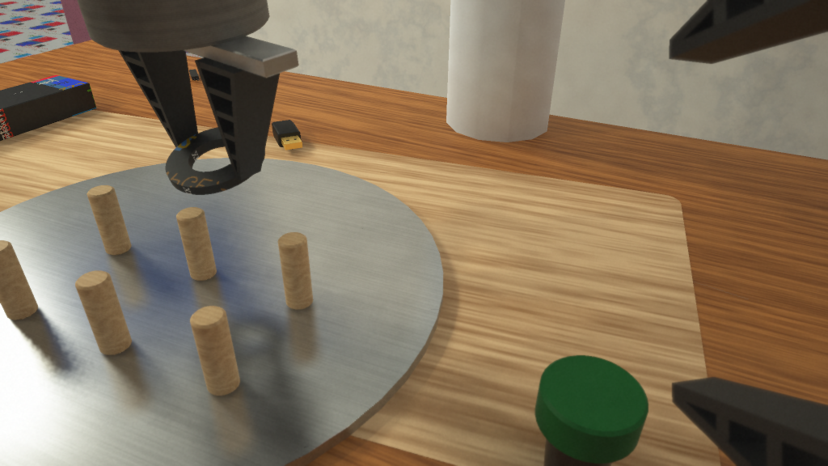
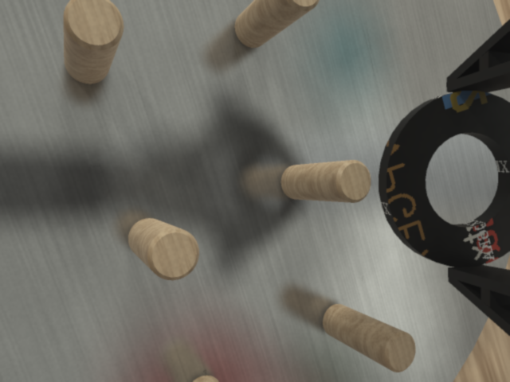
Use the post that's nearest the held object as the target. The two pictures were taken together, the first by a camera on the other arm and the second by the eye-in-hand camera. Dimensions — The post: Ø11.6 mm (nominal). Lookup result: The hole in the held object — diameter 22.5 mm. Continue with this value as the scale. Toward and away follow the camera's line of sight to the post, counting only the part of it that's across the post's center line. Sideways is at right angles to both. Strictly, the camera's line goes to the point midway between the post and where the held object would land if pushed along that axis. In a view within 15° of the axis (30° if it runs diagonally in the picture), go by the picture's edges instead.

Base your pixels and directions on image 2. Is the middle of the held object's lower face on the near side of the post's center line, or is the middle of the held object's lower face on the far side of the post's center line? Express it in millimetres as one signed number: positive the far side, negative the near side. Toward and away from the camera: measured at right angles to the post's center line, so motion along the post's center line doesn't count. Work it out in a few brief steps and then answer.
Image 2: leading end at (457, 179), post at (355, 181)
Image 1: leading end at (217, 162), post at (190, 212)
Let g be the gap along the axis, d the offset away from image 2's camera, and s the offset downward in image 2
s ≈ -0.1 mm
In image 2 it looks 24.5 mm out along the axis: 0.61 g + 0.79 d = 24.5
In image 1 it looks 19.1 mm out along the axis: 0.88 g + 0.21 d - 0.43 s = 19.1
Solving: g = 17.5 mm, d = 17.5 mm
=> 17.5

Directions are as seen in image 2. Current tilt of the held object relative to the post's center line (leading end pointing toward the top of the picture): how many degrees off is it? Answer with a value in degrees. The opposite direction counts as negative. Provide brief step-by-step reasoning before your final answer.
Leading end at (457, 179)
10 mm back along its center line: (485, 181)
If it were straight, that would be at (495, 178)
The difference has a component of 2.6 px toward the bottom of the picture
At about 4.44 px/mm, that's 2.6 / 4.44 = 0.6 mm
Its tail end leans asin(0.6 / 10) = 3° that way, so its leading end points toward the top of the picture
=> 3

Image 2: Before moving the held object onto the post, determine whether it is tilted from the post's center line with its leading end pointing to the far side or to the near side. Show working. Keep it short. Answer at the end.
If it were straight, the held object would be seen about 50° from end-on
It's seen about 35° from end-on
Its tail end leans 50 - 35 = 15° to the near side, so its leading end points to the far side
=> far side
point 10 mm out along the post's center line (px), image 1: (185, 192)
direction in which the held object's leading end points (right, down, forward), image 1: [0.11, 0.69, 0.71]
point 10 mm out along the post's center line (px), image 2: (381, 181)
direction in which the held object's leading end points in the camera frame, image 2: [-0.16, -0.07, 0.98]
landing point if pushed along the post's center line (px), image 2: (405, 180)
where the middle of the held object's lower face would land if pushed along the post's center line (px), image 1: (224, 198)

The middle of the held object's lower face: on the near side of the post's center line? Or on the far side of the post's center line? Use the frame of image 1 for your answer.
far side

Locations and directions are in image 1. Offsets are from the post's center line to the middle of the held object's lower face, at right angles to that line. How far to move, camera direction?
8.3 mm toward the camera.
